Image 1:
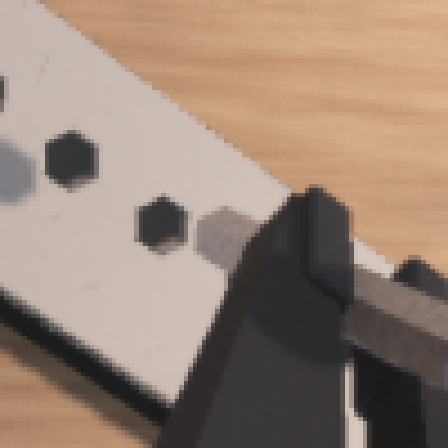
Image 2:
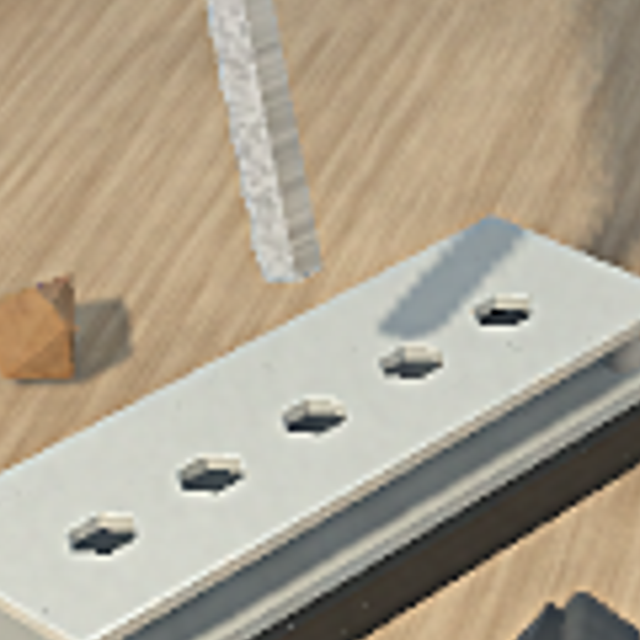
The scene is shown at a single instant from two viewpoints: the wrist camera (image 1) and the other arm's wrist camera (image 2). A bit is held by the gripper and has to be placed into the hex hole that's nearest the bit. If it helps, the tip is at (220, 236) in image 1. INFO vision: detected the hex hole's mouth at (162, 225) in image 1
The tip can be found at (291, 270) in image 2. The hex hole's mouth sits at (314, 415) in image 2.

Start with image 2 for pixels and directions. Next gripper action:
Swing the bit's tail end 3° to the right and 6° toward the viewer, pivoting on its tip. Shift the bit 0.5 mm to the right. Then guide it straight in.

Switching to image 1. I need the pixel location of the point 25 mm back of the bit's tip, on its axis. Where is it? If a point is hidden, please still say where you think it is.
(285, 268)

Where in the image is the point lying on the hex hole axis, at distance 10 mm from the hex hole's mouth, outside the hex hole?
(188, 229)

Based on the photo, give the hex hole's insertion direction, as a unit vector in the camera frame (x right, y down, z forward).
[-0.43, 0.04, 0.90]

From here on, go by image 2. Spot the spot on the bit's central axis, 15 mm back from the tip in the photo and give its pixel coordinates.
(266, 145)

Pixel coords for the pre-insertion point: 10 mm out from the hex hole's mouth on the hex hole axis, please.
(304, 340)

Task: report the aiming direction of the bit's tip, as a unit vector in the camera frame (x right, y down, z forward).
[0.11, 0.88, 0.45]

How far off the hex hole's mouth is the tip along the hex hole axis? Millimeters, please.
19.4 mm

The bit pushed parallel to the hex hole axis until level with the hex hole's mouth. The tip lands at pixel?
(310, 417)

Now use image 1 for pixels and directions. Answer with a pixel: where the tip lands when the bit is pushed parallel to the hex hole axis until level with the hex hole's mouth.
(166, 228)
